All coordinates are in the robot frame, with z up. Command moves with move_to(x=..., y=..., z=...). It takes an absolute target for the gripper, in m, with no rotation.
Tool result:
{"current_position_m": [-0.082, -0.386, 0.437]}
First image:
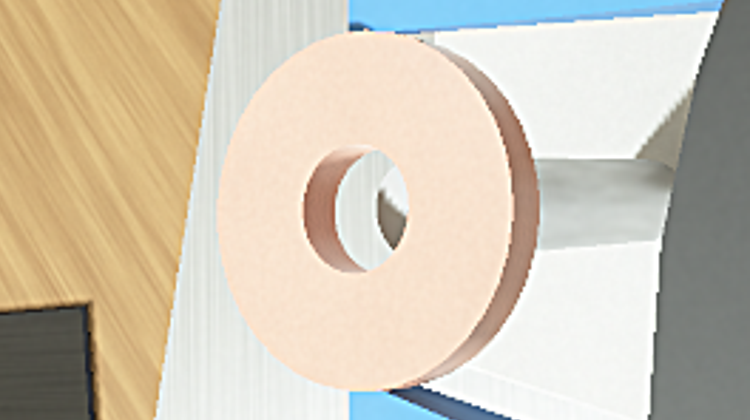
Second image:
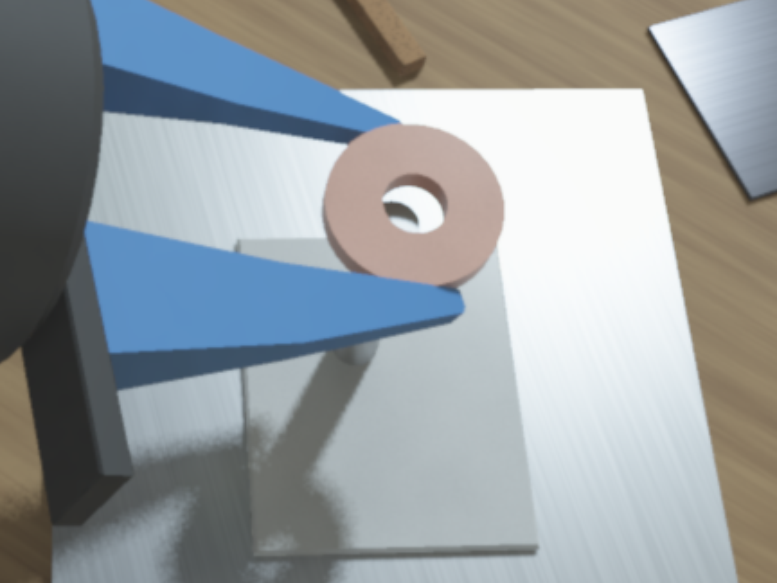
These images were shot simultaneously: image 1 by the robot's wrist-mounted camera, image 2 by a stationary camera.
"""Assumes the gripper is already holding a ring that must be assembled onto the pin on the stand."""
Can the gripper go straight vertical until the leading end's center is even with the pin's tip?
move_to(x=-0.082, y=-0.386, z=0.436)
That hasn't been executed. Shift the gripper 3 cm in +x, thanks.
move_to(x=-0.052, y=-0.386, z=0.437)
